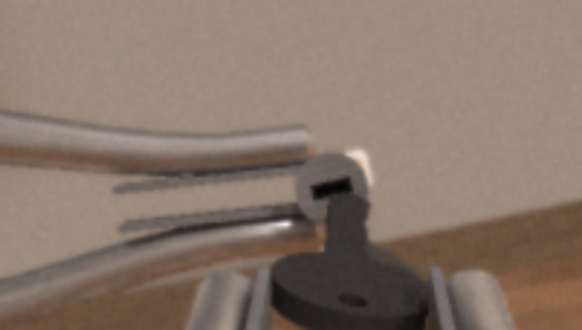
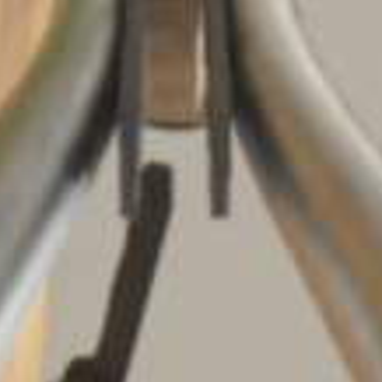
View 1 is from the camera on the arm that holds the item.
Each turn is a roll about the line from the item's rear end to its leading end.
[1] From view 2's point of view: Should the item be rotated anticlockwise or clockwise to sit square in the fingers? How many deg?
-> Clockwise, 11 degrees
